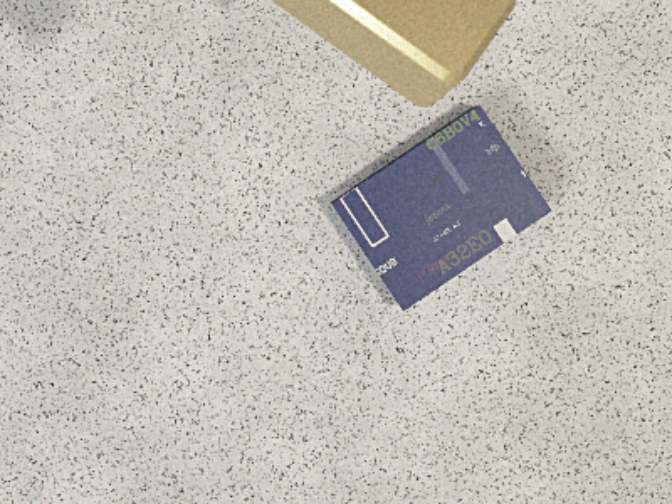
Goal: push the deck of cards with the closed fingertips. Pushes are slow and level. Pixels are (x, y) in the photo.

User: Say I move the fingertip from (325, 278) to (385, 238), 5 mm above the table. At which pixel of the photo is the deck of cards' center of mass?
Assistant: (438, 206)

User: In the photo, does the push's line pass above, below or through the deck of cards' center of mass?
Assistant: Through it

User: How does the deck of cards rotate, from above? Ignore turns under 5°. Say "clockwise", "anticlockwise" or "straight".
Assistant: straight
